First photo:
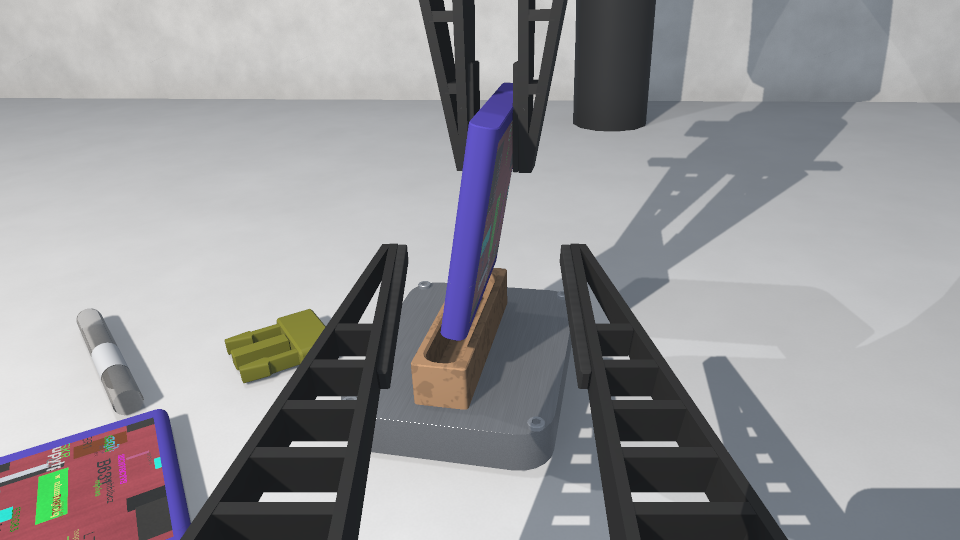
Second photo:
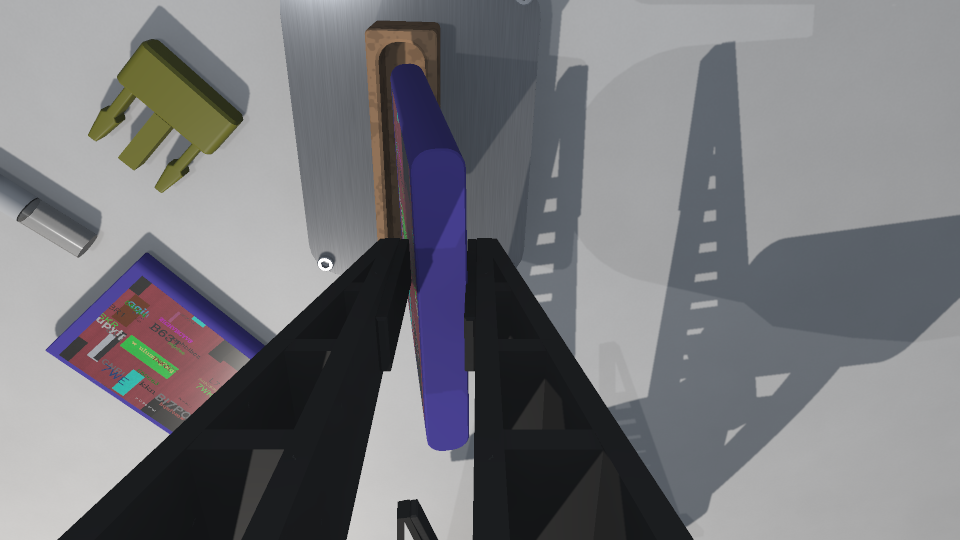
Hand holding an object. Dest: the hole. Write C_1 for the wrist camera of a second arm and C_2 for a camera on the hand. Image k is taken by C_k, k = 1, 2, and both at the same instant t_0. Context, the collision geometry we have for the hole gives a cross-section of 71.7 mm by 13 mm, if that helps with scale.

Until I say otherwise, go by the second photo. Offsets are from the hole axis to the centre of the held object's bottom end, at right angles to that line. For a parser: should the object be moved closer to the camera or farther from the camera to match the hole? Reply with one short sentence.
It should be moved closer to the camera.
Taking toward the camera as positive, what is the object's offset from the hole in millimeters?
-0.8 mm
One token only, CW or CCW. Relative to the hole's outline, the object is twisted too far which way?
CCW
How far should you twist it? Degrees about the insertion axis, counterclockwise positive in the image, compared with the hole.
-2
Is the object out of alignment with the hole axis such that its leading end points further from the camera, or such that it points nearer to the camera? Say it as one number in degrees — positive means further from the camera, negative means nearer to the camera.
3
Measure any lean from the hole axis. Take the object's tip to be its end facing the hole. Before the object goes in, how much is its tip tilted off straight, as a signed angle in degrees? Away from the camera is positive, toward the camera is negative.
+3°
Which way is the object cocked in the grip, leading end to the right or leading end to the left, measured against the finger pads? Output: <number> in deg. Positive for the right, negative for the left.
-10
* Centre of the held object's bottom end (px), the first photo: [471, 292]
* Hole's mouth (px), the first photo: [464, 310]
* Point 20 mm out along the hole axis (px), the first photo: [462, 263]
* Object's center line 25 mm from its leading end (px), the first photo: [480, 233]
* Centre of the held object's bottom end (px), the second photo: [413, 183]
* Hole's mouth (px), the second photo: [405, 166]
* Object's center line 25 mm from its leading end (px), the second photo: [421, 219]
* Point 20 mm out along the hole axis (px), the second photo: [397, 192]
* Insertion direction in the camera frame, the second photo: [0.00, -0.49, 0.87]
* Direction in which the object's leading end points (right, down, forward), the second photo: [-0.17, -0.49, 0.86]
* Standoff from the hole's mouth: 8.9 mm
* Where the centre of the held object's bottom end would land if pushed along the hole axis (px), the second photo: [416, 173]
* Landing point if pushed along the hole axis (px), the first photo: [472, 313]
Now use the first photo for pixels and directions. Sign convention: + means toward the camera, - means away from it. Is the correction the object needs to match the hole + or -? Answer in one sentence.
The correction is -.
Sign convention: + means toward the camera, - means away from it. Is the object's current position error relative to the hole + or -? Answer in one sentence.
The error is +.
